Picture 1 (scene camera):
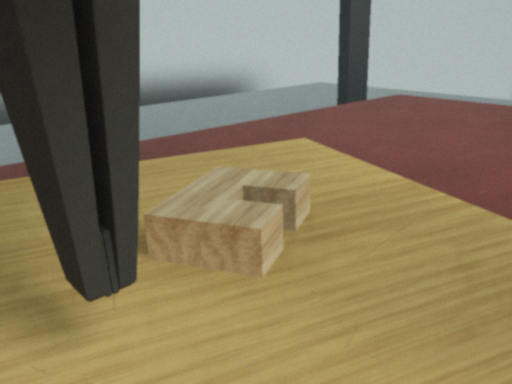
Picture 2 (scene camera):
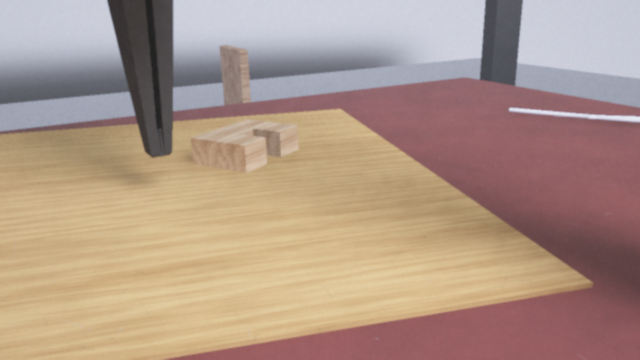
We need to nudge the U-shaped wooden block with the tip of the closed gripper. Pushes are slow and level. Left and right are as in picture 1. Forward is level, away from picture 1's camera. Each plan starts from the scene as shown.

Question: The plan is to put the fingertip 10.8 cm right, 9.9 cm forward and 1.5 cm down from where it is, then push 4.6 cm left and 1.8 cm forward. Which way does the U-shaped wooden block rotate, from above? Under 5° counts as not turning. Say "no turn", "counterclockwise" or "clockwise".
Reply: counterclockwise

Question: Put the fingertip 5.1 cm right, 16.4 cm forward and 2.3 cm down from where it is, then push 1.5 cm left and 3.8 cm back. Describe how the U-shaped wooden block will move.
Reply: It slides along with almost no turn.

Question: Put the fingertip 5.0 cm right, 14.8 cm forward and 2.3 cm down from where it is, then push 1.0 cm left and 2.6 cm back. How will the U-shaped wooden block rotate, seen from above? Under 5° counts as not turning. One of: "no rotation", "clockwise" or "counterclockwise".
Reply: no rotation
